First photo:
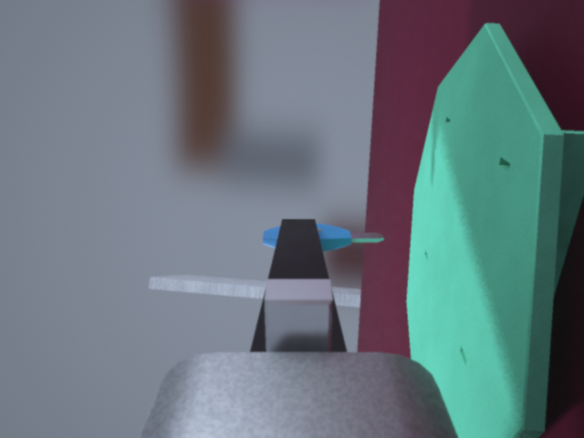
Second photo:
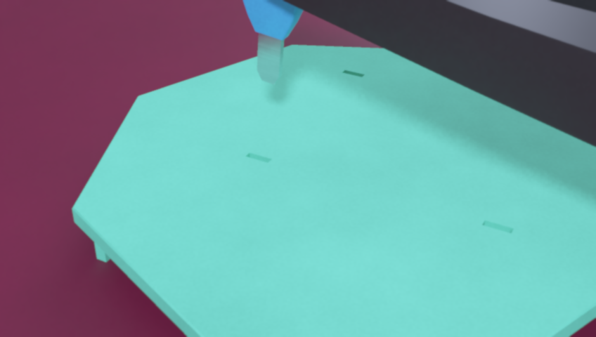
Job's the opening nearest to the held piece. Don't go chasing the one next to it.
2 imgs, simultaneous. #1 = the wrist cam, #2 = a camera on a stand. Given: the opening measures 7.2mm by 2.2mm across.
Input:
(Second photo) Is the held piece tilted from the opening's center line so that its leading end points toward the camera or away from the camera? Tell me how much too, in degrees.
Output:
5° away

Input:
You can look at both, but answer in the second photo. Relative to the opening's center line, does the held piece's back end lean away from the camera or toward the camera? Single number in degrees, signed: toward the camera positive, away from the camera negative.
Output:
5

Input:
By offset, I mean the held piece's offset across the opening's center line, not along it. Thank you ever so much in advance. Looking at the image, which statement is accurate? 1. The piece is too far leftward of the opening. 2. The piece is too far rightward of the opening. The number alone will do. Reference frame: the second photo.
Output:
2

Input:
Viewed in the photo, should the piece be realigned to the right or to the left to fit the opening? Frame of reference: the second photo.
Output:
Left

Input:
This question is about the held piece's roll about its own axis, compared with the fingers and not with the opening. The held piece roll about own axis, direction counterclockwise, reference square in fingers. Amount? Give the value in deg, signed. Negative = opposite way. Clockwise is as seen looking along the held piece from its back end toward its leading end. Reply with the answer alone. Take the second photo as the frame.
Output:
2

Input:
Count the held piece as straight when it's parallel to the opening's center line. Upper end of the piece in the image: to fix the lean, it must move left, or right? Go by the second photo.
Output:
left

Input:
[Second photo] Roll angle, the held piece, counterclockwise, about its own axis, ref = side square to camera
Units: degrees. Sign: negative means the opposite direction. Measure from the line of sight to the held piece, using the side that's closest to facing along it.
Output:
-29

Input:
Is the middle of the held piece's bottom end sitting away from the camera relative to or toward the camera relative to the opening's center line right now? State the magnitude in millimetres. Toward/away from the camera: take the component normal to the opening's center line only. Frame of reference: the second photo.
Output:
6.2 mm away
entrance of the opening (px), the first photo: [426, 255]
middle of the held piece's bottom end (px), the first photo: [382, 237]
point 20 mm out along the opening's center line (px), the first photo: [380, 251]
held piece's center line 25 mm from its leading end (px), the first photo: [326, 237]
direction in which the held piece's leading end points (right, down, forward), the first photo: [1.00, 0.00, 0.00]
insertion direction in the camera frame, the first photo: [0.99, 0.07, -0.09]
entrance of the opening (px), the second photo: [258, 157]
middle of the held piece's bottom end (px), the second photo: [268, 81]
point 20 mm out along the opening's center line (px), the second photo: [256, 92]
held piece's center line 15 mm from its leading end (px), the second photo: [271, 31]
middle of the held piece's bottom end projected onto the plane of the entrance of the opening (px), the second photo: [270, 145]
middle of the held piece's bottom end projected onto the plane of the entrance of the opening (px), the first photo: [428, 240]
